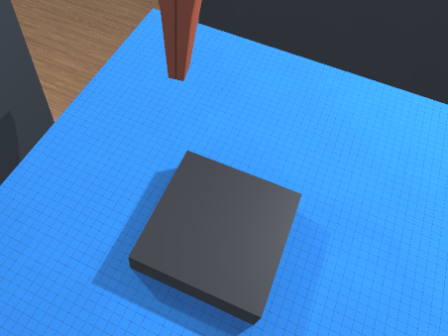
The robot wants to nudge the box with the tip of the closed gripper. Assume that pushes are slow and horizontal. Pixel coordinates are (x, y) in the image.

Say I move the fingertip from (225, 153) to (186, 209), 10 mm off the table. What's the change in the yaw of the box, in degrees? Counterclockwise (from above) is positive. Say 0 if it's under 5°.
28

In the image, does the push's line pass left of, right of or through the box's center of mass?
Left of it

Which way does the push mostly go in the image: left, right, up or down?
down
